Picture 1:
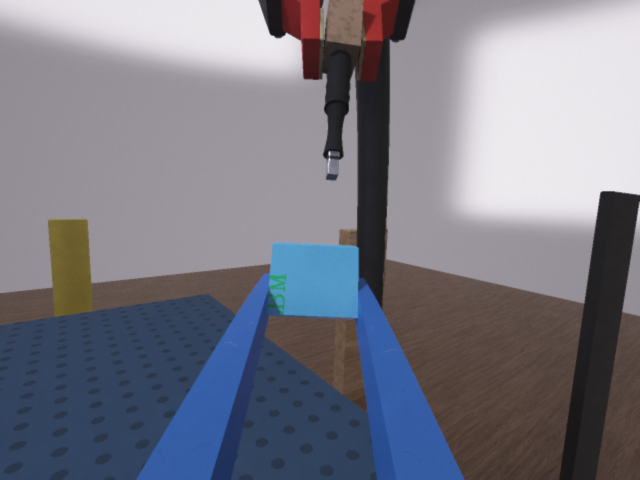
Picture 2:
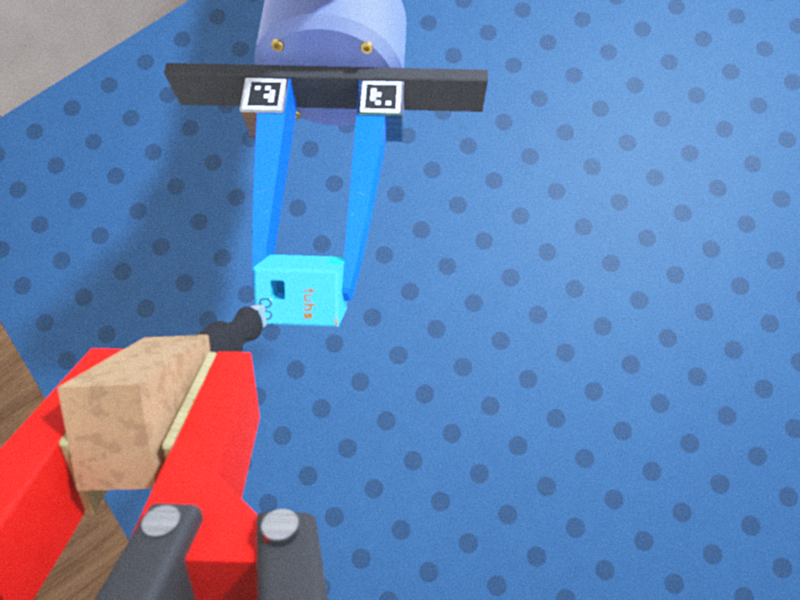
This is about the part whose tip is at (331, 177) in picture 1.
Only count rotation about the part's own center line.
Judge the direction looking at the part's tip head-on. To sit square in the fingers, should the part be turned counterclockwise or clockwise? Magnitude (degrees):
Counterclockwise, 5°
